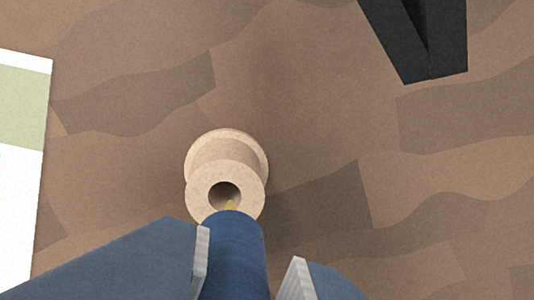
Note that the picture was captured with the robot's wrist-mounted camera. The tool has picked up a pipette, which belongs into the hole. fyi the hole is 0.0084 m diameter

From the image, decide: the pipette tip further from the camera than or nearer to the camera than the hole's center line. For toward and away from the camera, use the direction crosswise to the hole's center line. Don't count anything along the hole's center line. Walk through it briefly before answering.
Leading end at [230, 202], hole at [224, 196]
Gap along the axis ≈ 7.0 mm
Pushed straight in, it lands at [230, 190]
Its miss has a component of 6.4 px nearer to the camera
Scale that way ≈ 3.7 px/mm
Offset = 6.4 / 3.7 = 1.7 mm
Answer: nearer
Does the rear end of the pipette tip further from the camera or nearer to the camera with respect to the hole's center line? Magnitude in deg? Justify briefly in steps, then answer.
Leading end at [230, 202]
30 mm back along its center line: [228, 274]
If it were straight, that would be at [228, 274]
The difference has a component of 0.0 px nearer to the camera
At about 4.95 px/mm, that's 0.0 / 4.95 = 0.0 mm
Its rear end leans asin(0.0 / 30) = 0° that way
Answer: 0 degrees
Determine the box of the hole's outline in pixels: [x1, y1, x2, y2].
[207, 181, 241, 212]
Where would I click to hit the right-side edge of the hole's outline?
[241, 197]
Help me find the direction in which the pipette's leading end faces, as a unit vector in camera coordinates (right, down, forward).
[0.07, -0.32, 0.95]
